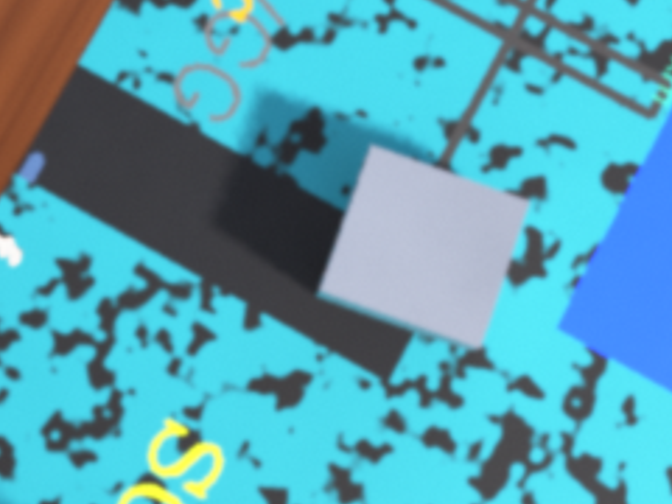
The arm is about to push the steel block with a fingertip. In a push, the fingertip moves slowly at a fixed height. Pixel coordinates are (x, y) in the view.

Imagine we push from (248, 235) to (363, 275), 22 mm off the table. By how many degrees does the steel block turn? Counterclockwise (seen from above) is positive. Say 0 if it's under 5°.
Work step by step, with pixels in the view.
In the view, it goes mostly right.
The center of mass is at (420, 250). Projected to the push's height, it's at (423, 247).
The push's line passes below the center of mass.
Pushing right, below the center of mass, turns it counterclockwise.
Answer: 10
